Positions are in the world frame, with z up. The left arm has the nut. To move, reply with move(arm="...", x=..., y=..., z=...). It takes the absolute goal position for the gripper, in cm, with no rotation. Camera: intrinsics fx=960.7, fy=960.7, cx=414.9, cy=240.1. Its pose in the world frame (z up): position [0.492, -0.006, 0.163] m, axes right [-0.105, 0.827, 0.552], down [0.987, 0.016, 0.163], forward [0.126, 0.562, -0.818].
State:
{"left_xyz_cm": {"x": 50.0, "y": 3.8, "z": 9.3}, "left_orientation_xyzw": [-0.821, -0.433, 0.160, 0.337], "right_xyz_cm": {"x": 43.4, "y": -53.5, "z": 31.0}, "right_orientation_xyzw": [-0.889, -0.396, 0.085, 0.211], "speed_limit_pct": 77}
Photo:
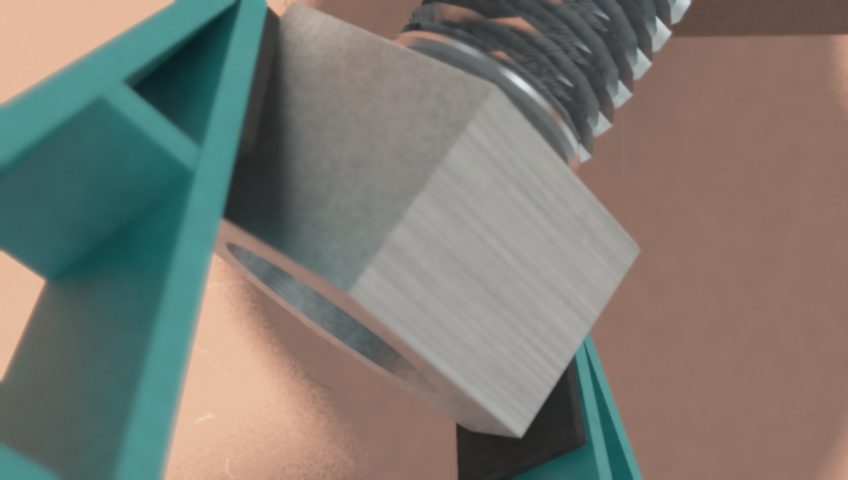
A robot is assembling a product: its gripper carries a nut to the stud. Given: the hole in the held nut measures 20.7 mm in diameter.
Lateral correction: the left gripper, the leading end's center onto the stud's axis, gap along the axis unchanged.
move(arm="left", x=50.0, y=3.8, z=9.3)
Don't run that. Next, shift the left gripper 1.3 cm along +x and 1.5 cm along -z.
move(arm="left", x=51.3, y=3.8, z=7.8)
